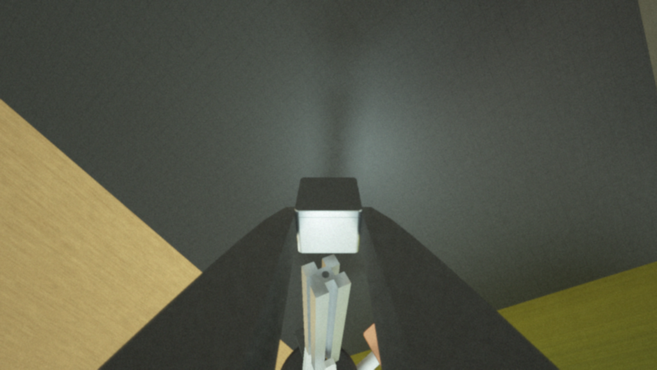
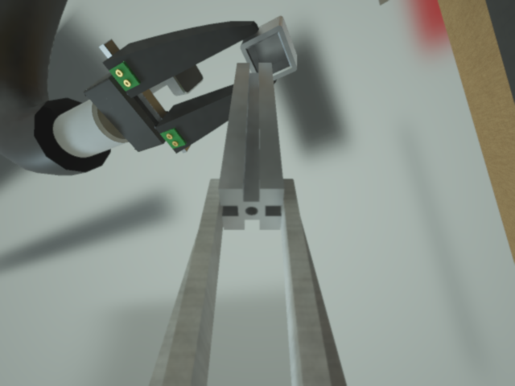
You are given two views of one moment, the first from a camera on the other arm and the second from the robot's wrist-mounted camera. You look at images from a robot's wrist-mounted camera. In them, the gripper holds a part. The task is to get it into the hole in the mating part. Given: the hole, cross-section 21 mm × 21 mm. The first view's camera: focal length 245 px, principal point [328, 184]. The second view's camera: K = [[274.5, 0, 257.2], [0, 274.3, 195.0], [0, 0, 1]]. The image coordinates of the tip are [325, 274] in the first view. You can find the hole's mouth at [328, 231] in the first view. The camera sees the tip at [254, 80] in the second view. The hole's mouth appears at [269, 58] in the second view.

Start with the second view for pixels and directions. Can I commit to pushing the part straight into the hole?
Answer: Not yet. Tilt the part's tail end 5.1° left, pivoting on its tip. Twist it 25.9° counterclockwise, as seen from its tail end. Shift the part 6.0 mm right and 6.6 mm to the near side. Then slide it straight in.

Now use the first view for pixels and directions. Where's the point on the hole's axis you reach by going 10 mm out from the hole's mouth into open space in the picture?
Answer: [328, 245]

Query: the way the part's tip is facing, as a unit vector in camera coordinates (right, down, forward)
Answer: [0.04, -0.80, -0.59]

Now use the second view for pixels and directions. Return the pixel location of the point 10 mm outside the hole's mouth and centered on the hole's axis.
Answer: [267, 63]

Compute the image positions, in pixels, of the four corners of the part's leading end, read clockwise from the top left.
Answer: [236, 62], [271, 62], [270, 96], [238, 96]

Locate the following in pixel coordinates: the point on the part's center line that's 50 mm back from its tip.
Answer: [253, 123]

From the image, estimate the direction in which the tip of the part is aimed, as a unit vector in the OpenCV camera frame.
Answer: [0.00, -0.70, 0.71]

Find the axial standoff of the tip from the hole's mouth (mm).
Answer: 22.4 mm

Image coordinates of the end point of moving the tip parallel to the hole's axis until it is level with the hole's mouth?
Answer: [257, 66]

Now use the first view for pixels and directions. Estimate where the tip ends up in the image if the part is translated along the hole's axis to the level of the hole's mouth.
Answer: [325, 244]

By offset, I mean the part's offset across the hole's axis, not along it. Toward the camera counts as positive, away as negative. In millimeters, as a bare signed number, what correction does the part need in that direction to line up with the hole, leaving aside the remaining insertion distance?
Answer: -8.8

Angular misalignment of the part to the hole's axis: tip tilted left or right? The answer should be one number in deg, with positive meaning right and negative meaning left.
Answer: 2.1

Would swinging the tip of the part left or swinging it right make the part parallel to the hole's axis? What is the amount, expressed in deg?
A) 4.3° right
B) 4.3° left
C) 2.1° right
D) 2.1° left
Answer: D
